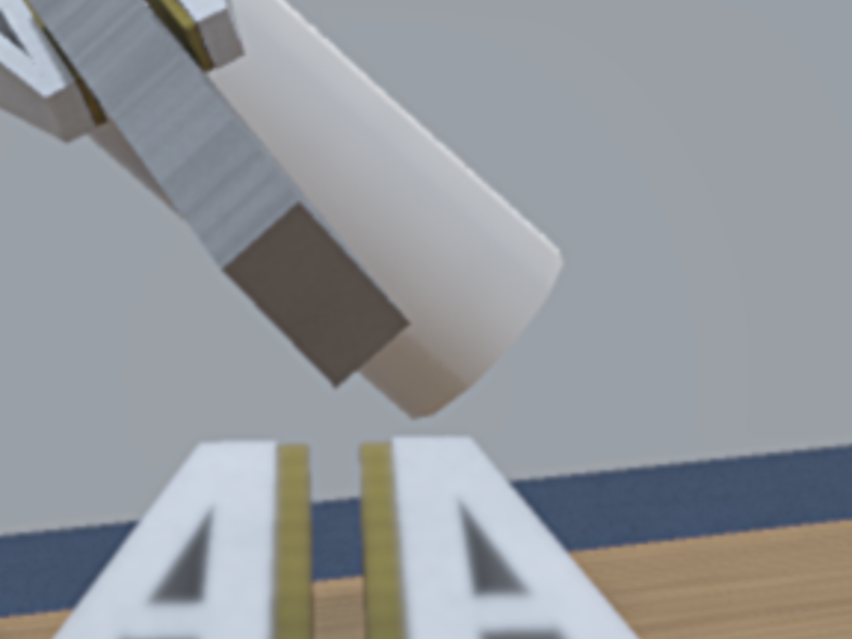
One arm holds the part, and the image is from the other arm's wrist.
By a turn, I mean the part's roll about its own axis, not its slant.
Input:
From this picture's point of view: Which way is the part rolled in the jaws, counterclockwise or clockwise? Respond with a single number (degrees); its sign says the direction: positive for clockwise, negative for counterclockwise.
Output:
-17

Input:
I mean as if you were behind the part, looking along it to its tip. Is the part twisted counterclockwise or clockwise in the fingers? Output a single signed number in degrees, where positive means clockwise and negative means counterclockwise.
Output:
17

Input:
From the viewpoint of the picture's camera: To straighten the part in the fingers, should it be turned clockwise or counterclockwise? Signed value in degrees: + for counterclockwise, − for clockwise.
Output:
-17
